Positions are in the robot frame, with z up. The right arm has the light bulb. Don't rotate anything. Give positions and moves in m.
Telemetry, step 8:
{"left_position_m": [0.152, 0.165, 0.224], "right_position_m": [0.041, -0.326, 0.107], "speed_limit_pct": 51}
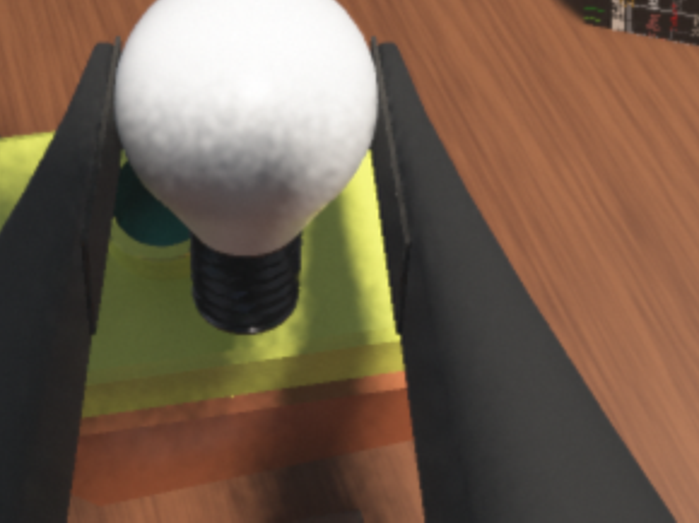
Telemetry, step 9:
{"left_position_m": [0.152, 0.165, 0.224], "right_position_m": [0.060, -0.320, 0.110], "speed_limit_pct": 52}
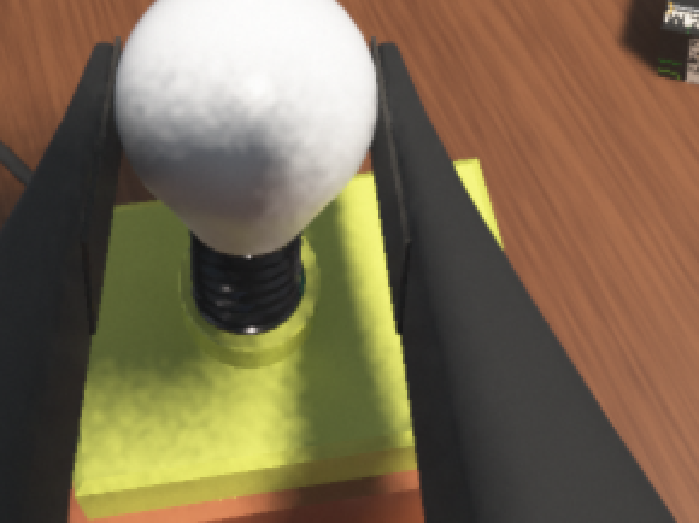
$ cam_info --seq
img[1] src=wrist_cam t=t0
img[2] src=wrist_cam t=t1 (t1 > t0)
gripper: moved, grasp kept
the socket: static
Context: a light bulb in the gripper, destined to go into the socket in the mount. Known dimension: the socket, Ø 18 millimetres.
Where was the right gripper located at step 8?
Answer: [0.041, -0.326, 0.107]
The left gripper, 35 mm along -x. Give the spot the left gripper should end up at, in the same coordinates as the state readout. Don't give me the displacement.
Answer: [0.117, 0.165, 0.224]
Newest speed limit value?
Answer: 52%
